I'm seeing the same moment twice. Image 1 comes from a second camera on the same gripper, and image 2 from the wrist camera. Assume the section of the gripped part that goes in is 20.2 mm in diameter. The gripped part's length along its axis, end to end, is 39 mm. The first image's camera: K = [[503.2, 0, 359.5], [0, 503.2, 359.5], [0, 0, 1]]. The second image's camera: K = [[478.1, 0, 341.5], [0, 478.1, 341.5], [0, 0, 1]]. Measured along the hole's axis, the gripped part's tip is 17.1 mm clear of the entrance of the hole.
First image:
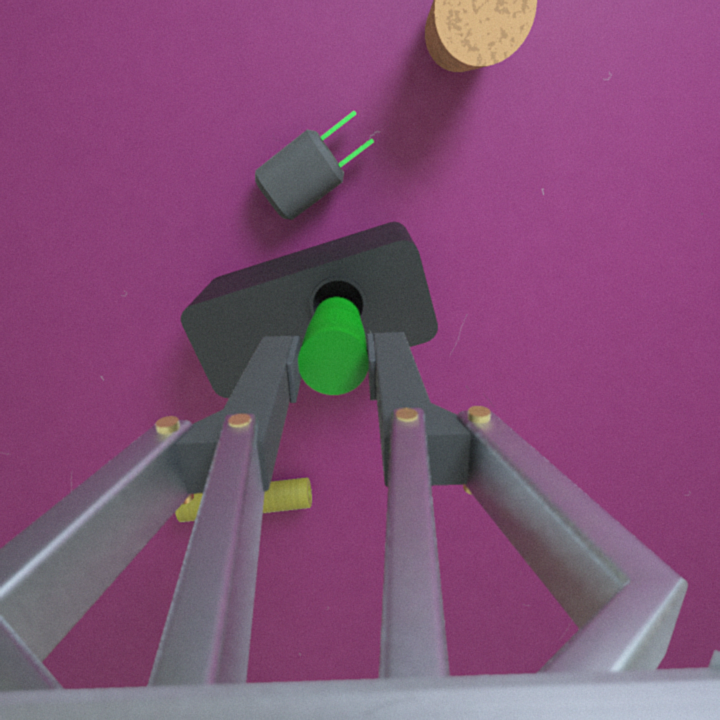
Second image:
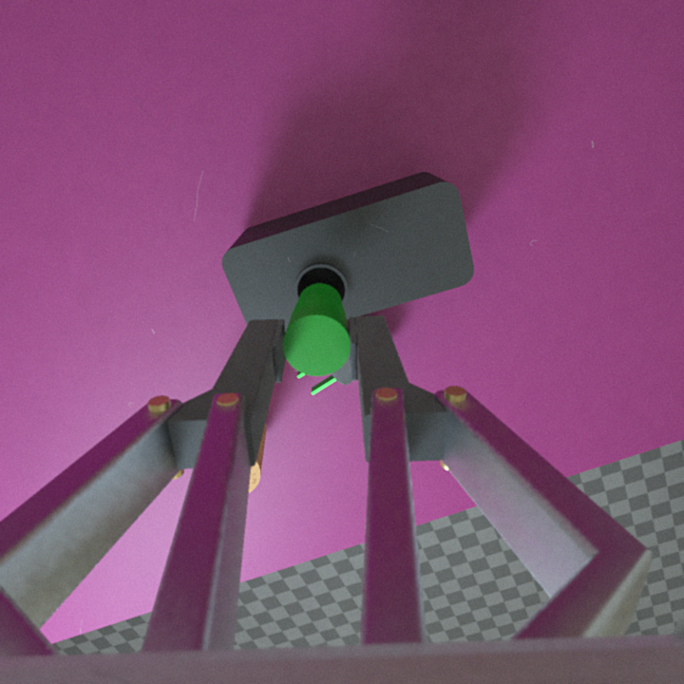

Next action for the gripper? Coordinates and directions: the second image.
It's lined up and straight, so slide it straight in.
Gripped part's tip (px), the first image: (336, 319)
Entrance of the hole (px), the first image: (338, 305)
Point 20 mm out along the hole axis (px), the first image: (336, 322)
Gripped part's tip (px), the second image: (320, 304)
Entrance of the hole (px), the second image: (321, 290)
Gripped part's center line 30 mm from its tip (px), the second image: (317, 335)
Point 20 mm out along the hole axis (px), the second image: (319, 306)
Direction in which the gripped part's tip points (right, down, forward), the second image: [-0.01, -0.41, 0.91]
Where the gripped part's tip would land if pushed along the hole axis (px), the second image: (321, 290)
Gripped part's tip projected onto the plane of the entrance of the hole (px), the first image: (338, 305)
